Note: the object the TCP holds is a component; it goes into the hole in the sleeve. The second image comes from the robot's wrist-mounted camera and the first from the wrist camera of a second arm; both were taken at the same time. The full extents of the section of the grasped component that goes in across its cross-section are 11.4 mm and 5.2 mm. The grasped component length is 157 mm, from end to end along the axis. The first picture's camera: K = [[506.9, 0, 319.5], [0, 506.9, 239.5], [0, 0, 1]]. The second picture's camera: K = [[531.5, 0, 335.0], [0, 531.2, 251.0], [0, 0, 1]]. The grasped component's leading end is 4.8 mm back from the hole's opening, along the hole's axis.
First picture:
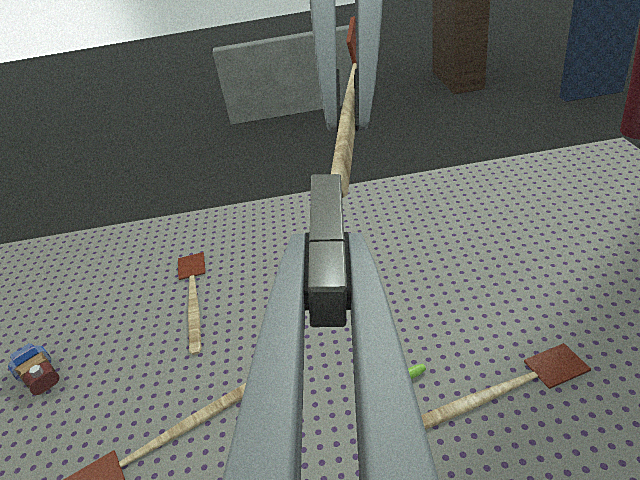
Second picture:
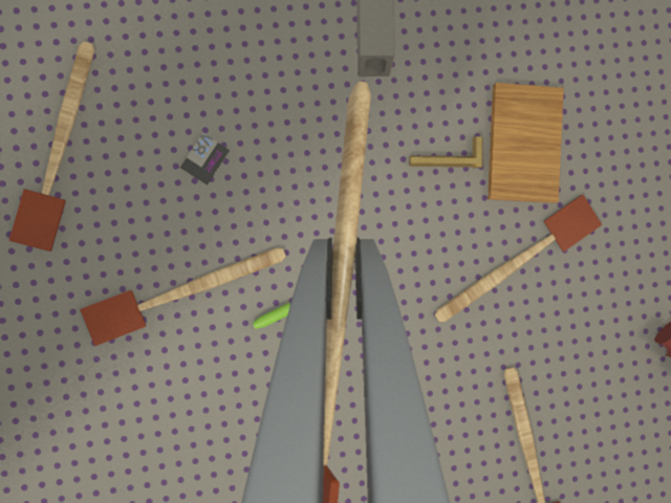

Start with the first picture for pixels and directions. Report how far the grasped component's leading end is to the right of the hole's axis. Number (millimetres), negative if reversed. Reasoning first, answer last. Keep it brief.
Leading end at [338, 191], hole at [326, 193]
Gap along the axis ≈ 4.8 mm
Pushed straight in, it lands at [338, 199]
Its miss has a component of 12.1 px to the right
Scale that way ≈ 2.72 px/mm
Offset = 12.1 / 2.72 = 4.4 mm
So: 4.4
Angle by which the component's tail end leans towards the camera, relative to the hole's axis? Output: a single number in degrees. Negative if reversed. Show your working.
Leading end at [338, 191]
50 mm back along its center line: [347, 127]
If it were straight, that would be at [335, 128]
The difference has a component of 1.0 px nearer to the camera
At about 2.0 px/mm, that's 1.0 / 2.0 = 0.5 mm
Its tail end leans asin(0.5 / 50) = 1° that way, so its leading end points further from the camera
So: 1
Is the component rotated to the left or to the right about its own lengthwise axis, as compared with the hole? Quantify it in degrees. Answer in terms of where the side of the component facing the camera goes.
left, 16°
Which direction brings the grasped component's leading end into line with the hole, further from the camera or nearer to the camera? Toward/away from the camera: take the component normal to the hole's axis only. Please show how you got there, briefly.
The first picture: leading end at [338, 191], hole at [326, 193]
The second picture: leading end at [360, 85], hole at [375, 66]
Let g be the gap along the axis, d the offset away from the first picture's camera, and s the offset to the right in the first picture
s ≈ 4.5 mm
In the first picture it looks 0.4 mm out along the axis: 0.58 g - 0.82 d + 0.02 s = 0.4
In the second picture it looks 5.5 mm out along the axis: 0.92 g + 0.38 d - 0.03 s = 5.5
Solving: g = 4.9 mm, d = 3.1 mm
So: nearer
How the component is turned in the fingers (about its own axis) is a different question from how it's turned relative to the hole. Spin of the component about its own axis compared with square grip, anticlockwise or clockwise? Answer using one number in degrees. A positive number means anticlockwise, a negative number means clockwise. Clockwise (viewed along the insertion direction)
-17
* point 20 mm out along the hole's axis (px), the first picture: [325, 163]
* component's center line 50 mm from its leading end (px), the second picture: [344, 242]
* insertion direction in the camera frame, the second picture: [-0.01, -1.00, 0.06]
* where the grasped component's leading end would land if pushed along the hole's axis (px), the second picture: [360, 70]
